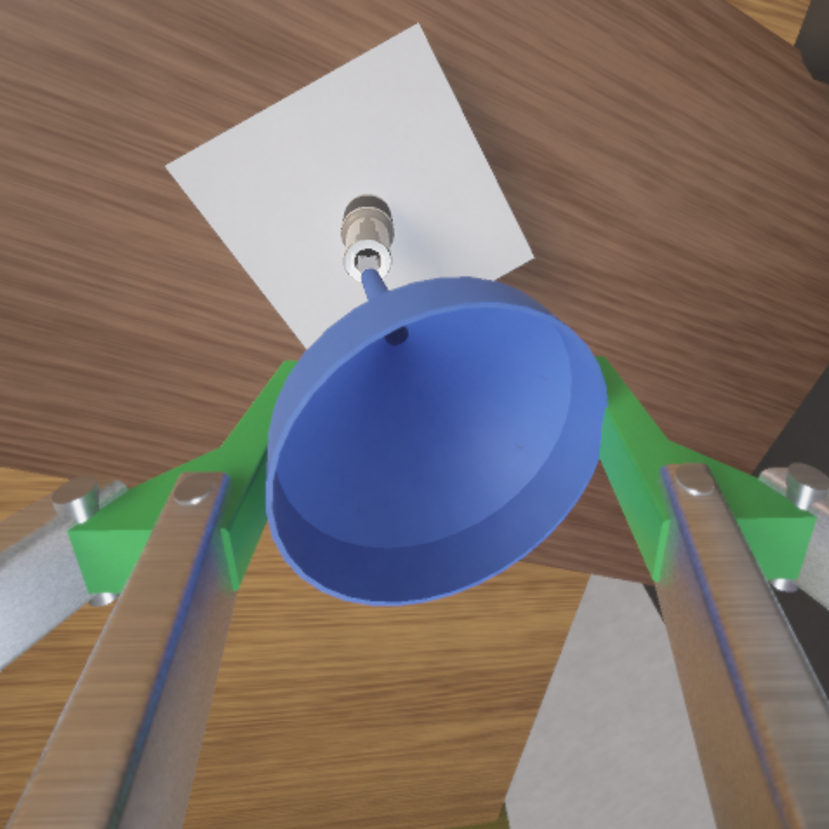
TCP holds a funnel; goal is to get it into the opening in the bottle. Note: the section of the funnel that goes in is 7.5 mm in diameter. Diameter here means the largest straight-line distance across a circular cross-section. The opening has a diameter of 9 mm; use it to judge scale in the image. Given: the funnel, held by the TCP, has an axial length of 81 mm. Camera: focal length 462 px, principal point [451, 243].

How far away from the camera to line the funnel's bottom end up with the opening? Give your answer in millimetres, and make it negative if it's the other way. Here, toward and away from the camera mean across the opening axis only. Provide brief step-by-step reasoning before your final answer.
Leading end at [370, 277], opening at [367, 261]
Gap along the axis ≈ 7.1 mm
Pushed straight in, it lands at [370, 269]
Its miss has a component of 7.7 px farther from the camera
Scale that way ≈ 2.88 px/mm
Offset = 7.7 / 2.88 = 2.7 mm
=> -2.7
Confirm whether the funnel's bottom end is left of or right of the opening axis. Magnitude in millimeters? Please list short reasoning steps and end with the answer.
Leading end at [370, 277], opening at [367, 261]
Gap along the axis ≈ 7.1 mm
Pushed straight in, it lands at [370, 269]
Its miss has a component of 2.2 px right
Scale that way ≈ 3.12 px/mm
Offset = 2.2 / 3.12 = 0.7 mm
=> 0.7 mm right
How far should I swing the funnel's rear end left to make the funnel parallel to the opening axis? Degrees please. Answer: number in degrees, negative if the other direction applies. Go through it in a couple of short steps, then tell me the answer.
Leading end at [370, 277]
50 mm back along its center line: [409, 361]
If it were straight, that would be at [371, 366]
The difference has a component of 38.0 px right
At about 4.75 px/mm, that's 38.0 / 4.75 = 8.0 mm
Its rear end leans asin(8.0 / 50) = 9° that way, so its leading end points left
=> 9
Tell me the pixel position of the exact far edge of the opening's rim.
[367, 274]
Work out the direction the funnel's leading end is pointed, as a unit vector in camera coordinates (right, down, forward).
[-0.33, -0.30, 0.90]
